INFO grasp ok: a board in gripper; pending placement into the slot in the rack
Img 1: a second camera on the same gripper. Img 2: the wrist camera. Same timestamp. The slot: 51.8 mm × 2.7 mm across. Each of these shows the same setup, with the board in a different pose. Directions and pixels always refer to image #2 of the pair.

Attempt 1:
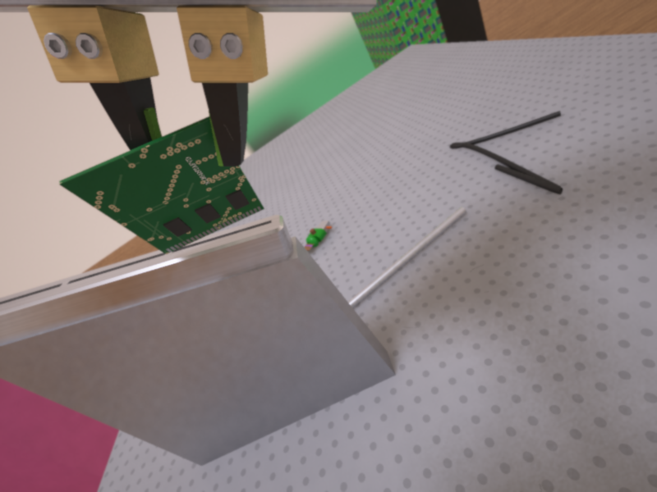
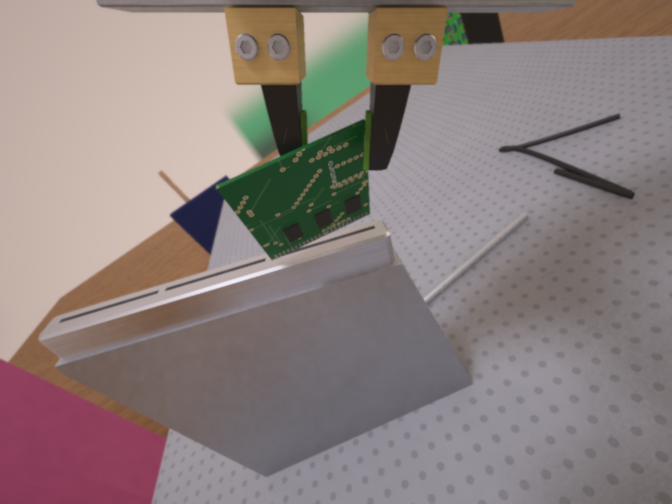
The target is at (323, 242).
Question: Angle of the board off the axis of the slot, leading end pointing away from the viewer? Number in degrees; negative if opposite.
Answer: 31.0
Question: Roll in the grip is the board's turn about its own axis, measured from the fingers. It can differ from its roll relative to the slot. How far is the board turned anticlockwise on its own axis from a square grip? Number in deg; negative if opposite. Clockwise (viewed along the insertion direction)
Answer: 25.3
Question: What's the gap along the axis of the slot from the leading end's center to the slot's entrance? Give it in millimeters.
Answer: 5.7 mm

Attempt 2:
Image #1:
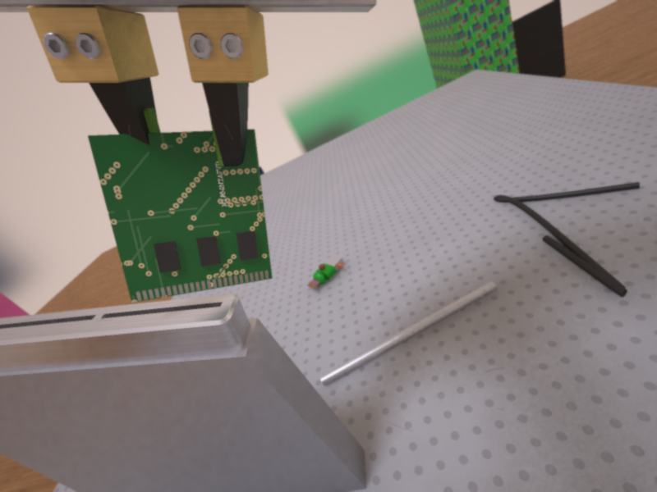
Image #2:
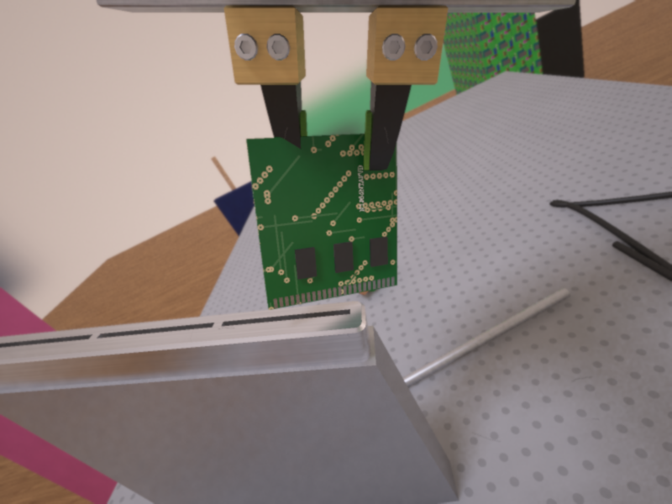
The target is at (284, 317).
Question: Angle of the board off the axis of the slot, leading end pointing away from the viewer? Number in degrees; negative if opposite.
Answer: -13.5
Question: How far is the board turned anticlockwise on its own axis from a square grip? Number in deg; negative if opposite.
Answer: 18.3
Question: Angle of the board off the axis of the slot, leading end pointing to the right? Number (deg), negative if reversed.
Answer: -9.6
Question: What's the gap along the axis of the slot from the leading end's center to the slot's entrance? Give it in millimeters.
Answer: 6.7 mm
